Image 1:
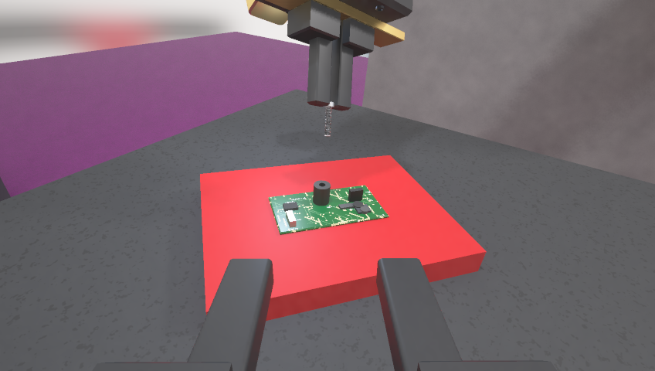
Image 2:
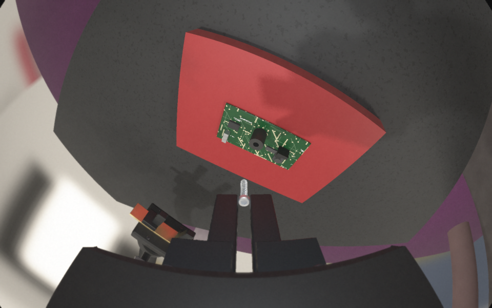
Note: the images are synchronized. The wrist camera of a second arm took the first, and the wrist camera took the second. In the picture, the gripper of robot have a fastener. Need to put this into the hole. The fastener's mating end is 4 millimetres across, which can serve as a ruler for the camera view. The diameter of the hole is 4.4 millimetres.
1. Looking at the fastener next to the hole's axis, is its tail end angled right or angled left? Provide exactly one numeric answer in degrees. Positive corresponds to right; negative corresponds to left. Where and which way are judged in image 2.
11

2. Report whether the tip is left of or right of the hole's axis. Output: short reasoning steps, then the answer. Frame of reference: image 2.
Tip at (243, 181), hole at (255, 144)
Gap along the axis ≈ 34.6 mm
Pushed straight in, it lands at (258, 144)
Its miss has a component of 2.0 px right
Scale that way ≈ 1.35 px/mm
Offset = 2.0 / 1.35 = 1.5 mm
So: Right

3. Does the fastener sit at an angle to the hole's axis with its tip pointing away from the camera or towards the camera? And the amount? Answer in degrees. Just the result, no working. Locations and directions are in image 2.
27 degrees away
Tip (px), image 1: (327, 136)
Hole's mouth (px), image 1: (322, 184)
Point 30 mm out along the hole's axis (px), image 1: (325, 143)
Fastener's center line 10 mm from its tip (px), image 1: (328, 119)
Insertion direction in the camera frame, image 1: [-0.07, 0.84, 0.54]
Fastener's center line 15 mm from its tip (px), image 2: (243, 196)
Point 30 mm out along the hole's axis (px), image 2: (243, 175)
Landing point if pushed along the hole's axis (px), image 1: (323, 183)

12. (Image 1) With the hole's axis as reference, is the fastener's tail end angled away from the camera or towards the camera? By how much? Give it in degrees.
29 degrees away
